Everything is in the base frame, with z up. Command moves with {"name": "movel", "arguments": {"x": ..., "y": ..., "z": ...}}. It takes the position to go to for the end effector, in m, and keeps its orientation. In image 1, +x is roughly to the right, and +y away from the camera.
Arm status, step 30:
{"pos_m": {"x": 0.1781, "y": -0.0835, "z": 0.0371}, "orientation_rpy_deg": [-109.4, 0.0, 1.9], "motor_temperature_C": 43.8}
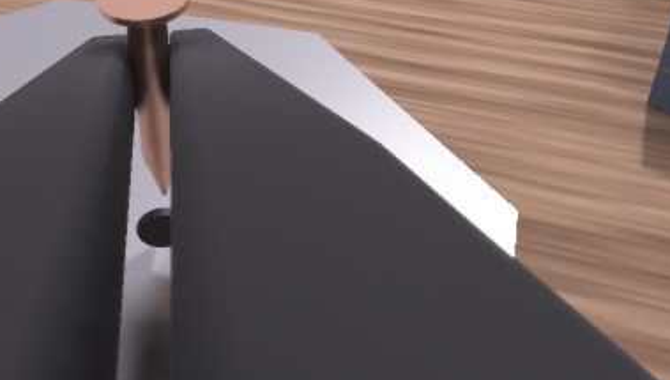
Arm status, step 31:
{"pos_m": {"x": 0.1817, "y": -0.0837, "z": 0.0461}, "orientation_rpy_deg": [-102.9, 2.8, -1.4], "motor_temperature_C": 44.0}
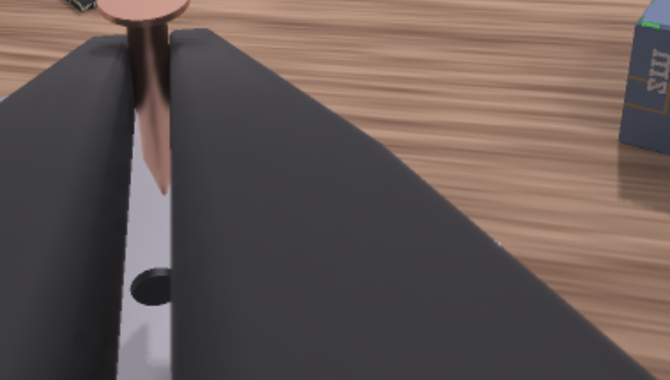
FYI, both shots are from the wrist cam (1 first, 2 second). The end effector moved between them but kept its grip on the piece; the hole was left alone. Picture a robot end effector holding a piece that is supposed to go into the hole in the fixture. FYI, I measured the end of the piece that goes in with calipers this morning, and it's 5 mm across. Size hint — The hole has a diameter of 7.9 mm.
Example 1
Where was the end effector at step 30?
{"x": 0.1781, "y": -0.0835, "z": 0.0371}

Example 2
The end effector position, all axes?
{"x": 0.1817, "y": -0.0837, "z": 0.0461}
